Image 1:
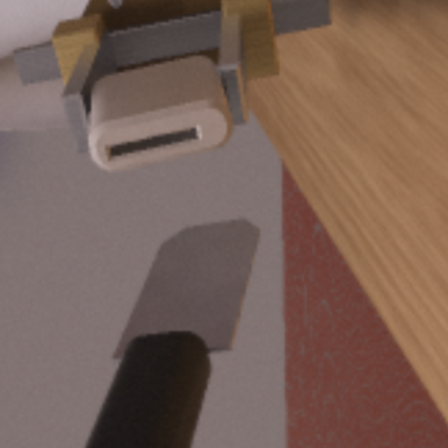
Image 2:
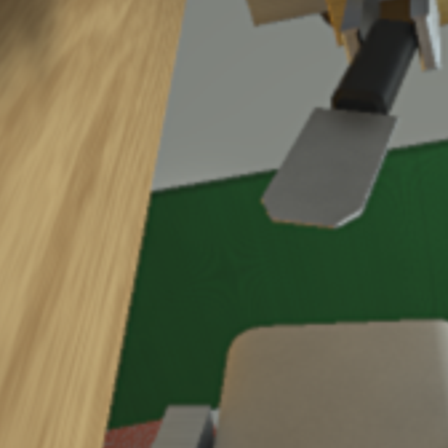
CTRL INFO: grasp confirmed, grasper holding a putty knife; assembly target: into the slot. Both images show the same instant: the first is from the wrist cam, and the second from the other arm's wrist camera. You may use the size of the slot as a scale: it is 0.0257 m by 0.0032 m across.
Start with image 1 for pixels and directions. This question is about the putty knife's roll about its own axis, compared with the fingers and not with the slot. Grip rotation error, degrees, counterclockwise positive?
+14°
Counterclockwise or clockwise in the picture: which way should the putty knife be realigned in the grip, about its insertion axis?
clockwise
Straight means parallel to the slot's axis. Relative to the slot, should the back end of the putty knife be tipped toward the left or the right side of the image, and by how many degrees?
Toward the right side, 13 degrees
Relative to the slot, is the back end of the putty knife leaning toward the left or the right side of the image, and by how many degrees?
Toward the left side, 13 degrees
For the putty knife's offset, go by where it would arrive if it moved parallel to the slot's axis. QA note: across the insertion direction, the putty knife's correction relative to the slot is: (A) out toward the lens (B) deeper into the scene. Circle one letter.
A
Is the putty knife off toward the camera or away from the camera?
away from the camera
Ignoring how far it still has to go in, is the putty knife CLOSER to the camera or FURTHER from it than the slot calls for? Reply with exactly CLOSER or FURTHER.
FURTHER
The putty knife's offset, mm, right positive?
12.6 mm
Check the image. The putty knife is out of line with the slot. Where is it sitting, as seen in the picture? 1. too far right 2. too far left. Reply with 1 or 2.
1
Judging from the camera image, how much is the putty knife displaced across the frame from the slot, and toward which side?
12.6 mm toward the right
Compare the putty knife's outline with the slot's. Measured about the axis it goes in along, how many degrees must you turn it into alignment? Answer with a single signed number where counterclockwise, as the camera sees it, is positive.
-2 degrees
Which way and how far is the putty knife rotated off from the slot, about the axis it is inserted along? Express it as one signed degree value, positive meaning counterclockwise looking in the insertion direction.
+2°
